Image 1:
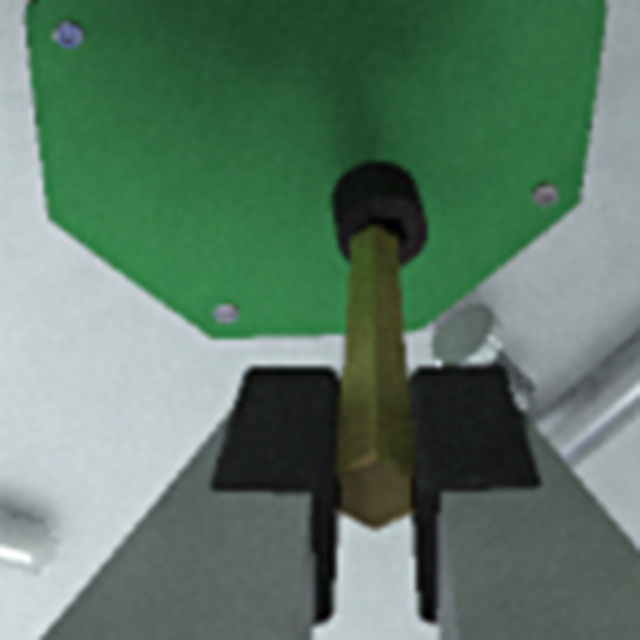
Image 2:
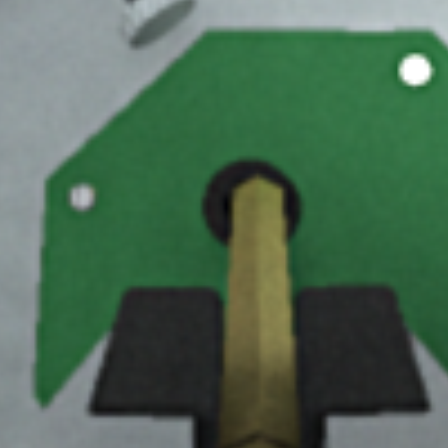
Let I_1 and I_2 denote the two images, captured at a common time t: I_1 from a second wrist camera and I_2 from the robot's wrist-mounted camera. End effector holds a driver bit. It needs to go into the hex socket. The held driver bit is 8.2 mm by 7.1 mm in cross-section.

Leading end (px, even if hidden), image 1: (374, 249)
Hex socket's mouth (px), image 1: (382, 235)
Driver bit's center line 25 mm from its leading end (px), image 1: (374, 299)
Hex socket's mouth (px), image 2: (249, 205)
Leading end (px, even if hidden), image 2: (258, 200)
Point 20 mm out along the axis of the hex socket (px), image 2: (232, 197)
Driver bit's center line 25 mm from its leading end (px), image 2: (258, 256)
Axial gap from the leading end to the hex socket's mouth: 2.8 mm
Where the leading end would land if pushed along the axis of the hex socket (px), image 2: (260, 201)
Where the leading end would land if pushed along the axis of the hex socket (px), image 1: (372, 239)
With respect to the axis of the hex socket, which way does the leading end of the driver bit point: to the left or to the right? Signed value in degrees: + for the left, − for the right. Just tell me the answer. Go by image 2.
6.1
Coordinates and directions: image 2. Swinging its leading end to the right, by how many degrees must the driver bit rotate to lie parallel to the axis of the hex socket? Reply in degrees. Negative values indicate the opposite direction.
6.1
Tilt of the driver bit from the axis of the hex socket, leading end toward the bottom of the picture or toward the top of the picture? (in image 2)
Up
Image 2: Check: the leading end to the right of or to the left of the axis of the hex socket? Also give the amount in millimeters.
1.7 mm right
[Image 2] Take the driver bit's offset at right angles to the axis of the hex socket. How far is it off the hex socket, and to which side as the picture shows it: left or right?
1.7 mm to the right
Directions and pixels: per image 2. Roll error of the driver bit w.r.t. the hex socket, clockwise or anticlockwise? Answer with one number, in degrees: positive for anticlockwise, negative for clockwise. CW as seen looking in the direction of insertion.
-21.1
